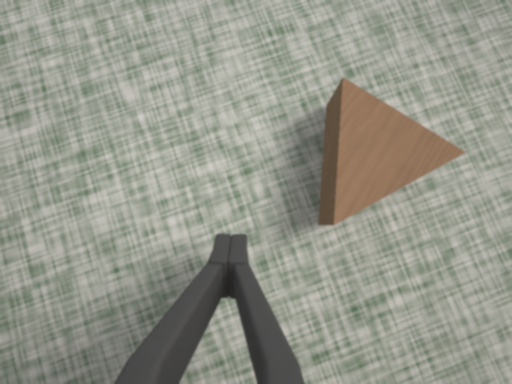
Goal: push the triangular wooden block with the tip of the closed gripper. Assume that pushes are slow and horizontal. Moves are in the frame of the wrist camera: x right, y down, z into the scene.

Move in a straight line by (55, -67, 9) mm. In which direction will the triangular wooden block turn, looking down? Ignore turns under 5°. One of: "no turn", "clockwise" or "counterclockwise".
clockwise
